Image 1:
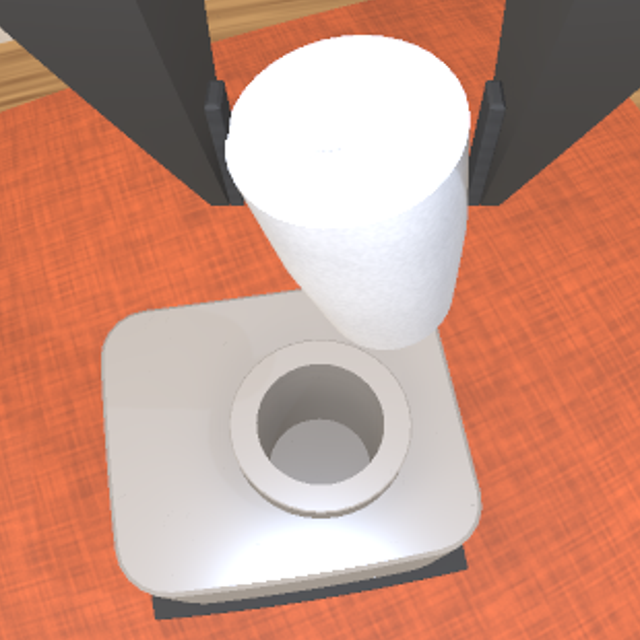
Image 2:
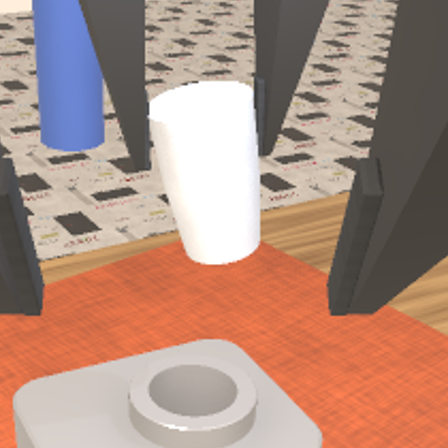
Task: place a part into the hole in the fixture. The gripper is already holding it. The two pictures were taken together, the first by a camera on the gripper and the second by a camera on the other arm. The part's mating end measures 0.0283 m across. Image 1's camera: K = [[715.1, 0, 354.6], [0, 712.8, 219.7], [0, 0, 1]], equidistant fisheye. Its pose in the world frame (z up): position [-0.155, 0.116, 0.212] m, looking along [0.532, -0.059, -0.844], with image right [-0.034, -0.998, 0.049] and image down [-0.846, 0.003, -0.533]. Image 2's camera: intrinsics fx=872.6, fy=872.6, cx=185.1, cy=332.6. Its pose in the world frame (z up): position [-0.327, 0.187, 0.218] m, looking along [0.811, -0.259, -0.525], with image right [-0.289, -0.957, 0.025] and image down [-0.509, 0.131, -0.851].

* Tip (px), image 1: (387, 288)
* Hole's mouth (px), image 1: (320, 422)
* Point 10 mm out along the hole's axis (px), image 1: (320, 410)
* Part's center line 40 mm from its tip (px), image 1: (352, 151)
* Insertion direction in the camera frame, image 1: [-0.05, 0.53, 0.84]
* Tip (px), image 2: (222, 244)
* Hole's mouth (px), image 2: (192, 389)
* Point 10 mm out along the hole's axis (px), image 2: (193, 363)
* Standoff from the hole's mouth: 44.5 mm
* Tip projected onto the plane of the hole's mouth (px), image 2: (216, 365)
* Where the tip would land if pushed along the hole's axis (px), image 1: (370, 375)

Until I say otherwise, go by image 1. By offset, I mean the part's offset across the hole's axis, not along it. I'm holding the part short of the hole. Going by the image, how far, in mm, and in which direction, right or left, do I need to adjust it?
9.9 mm, left

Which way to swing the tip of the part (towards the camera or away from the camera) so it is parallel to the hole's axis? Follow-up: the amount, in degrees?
Towards, 2 degrees

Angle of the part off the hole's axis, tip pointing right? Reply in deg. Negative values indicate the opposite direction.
+11

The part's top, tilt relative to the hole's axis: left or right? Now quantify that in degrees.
Left, 11 degrees

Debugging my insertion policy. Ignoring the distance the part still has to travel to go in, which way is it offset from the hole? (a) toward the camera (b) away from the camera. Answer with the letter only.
b

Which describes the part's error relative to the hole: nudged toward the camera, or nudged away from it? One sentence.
It's nudged away from the camera.

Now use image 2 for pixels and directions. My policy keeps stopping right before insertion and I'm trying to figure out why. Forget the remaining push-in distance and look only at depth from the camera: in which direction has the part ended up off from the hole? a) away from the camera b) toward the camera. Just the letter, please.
a
